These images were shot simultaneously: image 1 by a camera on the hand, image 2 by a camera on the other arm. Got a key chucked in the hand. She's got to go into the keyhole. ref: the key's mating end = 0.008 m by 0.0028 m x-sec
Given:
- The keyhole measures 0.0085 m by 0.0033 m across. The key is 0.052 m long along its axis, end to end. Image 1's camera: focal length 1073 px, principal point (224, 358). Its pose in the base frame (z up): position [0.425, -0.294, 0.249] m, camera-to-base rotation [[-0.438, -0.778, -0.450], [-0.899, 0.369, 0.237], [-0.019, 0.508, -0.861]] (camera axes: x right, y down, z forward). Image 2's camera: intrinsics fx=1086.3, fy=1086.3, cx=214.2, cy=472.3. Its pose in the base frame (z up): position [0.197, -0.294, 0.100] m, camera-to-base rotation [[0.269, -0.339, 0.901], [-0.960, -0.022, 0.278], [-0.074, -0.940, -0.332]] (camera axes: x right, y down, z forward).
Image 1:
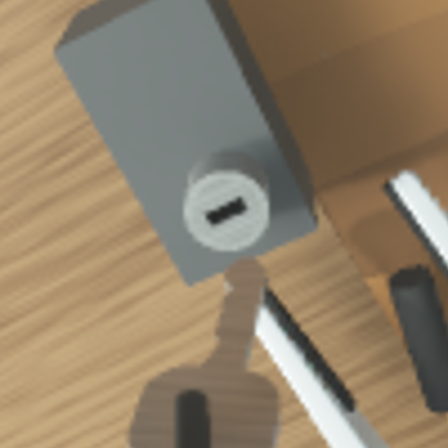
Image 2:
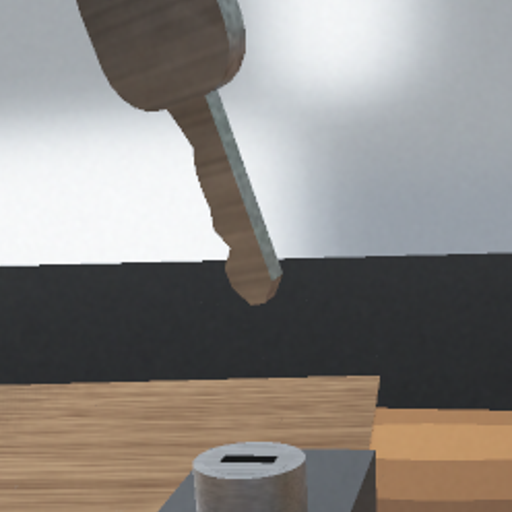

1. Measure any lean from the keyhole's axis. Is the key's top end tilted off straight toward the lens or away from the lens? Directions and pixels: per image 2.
Toward the lens, 4.5 degrees.
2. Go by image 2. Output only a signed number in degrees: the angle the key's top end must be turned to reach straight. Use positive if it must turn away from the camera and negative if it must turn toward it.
4.5
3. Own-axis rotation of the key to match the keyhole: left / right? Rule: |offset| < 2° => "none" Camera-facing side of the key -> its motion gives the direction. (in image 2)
right
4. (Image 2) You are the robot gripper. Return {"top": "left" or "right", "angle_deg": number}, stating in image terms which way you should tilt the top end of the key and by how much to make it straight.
{"top": "right", "angle_deg": 16.3}
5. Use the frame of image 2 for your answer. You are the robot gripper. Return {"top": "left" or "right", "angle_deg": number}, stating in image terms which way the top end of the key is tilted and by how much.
{"top": "left", "angle_deg": 16.3}
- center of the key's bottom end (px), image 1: (248, 263)
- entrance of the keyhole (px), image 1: (226, 212)
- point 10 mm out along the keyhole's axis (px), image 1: (225, 232)
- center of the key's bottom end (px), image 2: (262, 300)
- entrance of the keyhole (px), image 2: (248, 459)
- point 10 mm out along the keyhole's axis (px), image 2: (244, 396)
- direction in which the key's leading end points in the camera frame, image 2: [0.35, 0.86, 0.38]
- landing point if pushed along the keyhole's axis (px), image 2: (272, 463)
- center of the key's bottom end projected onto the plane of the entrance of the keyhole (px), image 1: (248, 211)
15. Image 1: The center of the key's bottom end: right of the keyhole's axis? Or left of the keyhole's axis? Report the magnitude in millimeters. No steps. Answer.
right, 4.5 mm
